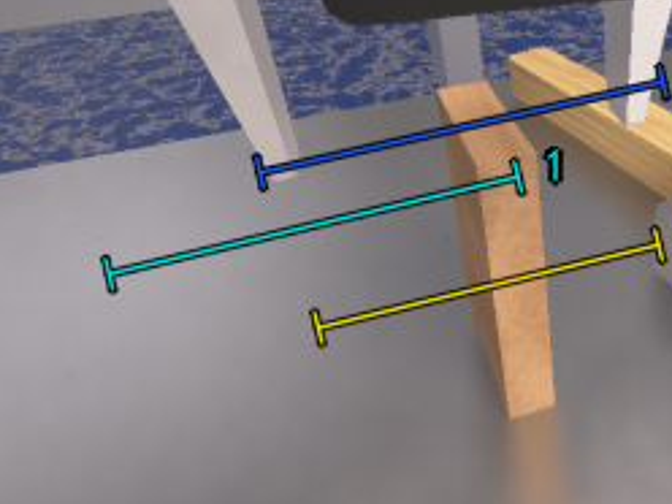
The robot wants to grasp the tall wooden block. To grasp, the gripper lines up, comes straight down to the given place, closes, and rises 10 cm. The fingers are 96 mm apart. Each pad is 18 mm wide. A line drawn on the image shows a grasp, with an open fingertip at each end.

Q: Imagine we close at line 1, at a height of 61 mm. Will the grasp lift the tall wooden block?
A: No
